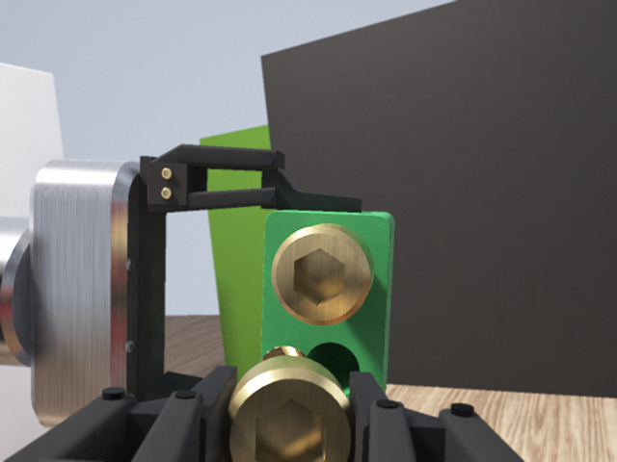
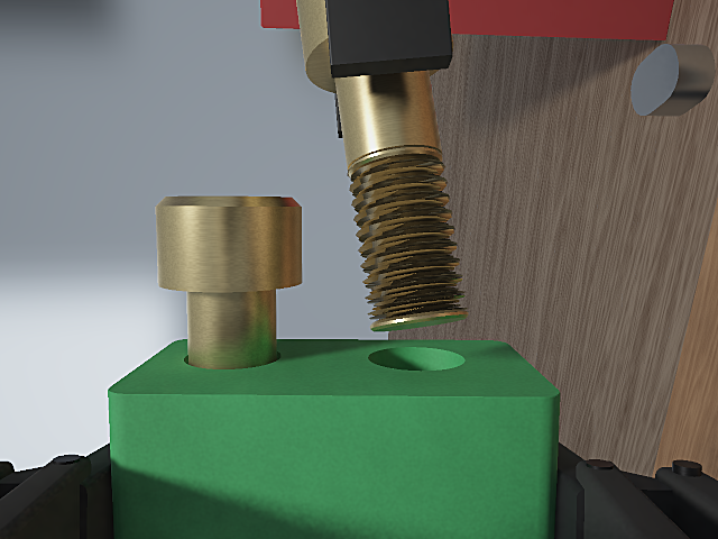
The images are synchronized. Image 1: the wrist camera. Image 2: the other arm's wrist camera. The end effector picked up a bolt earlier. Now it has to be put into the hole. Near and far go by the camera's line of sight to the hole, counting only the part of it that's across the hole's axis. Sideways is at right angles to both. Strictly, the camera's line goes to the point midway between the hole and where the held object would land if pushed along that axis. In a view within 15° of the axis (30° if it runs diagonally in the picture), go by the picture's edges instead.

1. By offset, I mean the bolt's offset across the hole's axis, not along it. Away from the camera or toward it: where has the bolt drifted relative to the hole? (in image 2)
Toward it
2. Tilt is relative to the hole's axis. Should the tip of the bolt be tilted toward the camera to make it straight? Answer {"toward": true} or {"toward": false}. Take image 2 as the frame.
{"toward": false}
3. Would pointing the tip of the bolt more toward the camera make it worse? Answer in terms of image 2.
Yes
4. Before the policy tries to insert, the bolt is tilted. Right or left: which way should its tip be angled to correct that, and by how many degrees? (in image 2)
Left, 9.4 degrees
